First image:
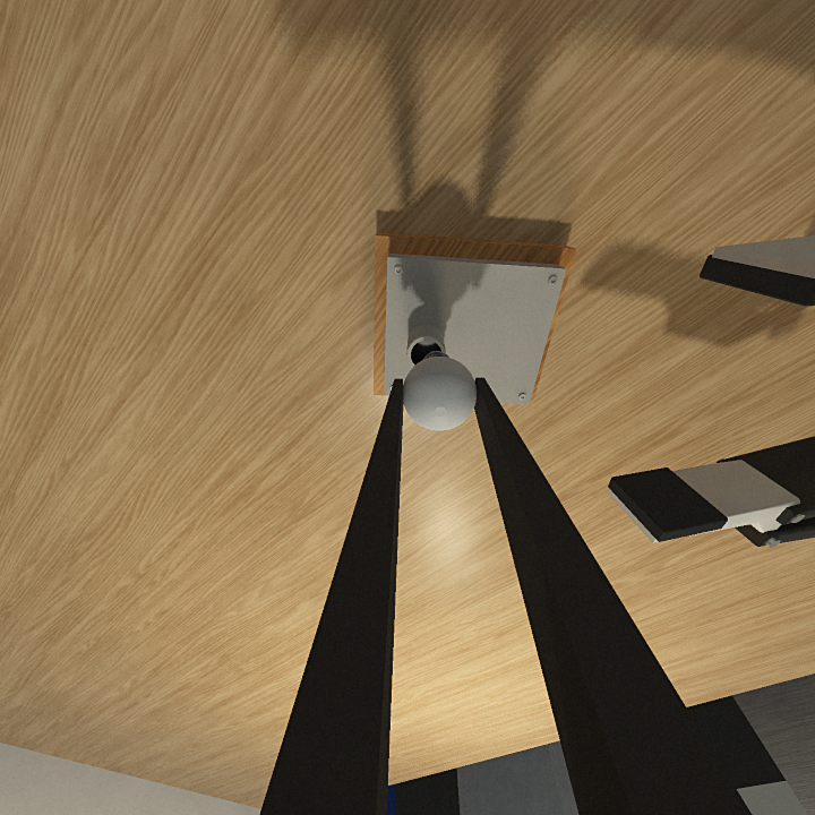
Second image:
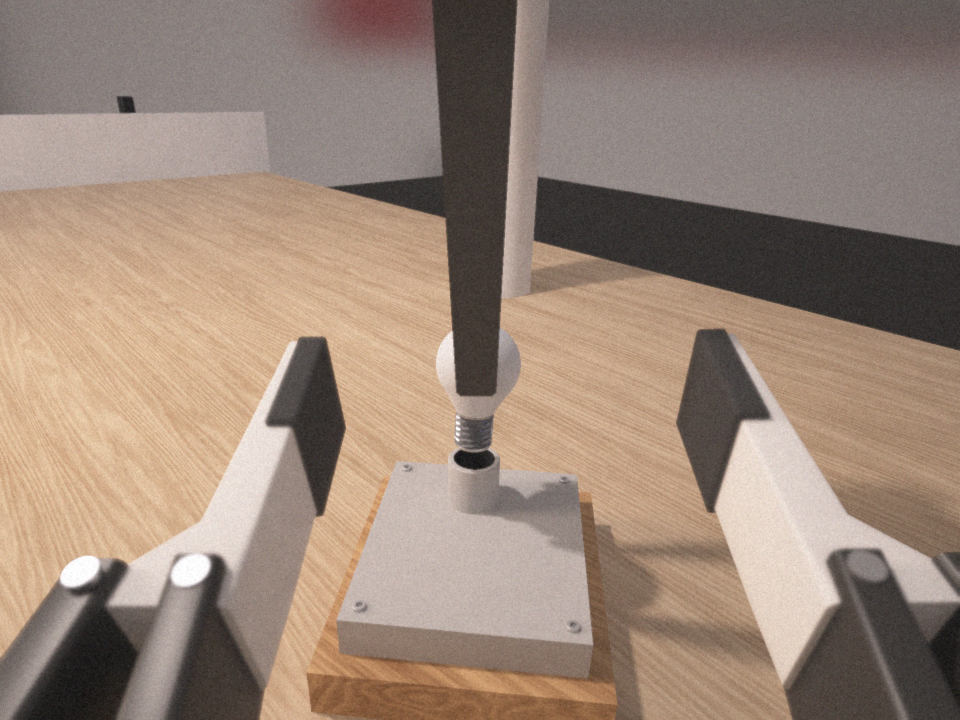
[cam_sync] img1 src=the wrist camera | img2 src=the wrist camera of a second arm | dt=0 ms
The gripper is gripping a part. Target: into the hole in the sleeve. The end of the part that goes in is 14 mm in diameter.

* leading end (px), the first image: (436, 364)
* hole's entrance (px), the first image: (426, 355)
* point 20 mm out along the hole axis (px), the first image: (427, 372)
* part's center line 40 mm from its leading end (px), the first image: (439, 404)
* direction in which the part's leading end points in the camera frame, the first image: [0.05, -0.48, 0.88]
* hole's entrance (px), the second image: (474, 457)
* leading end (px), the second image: (472, 443)
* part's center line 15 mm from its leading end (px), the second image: (475, 406)
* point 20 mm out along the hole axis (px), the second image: (475, 411)
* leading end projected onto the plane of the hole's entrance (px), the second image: (472, 465)
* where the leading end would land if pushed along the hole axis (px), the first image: (435, 356)

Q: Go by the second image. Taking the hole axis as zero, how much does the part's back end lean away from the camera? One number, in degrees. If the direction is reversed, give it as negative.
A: +1

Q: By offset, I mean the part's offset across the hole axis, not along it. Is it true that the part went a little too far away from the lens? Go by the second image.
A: No

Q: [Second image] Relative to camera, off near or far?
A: Near

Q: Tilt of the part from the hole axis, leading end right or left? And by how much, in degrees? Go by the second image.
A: left, 2°
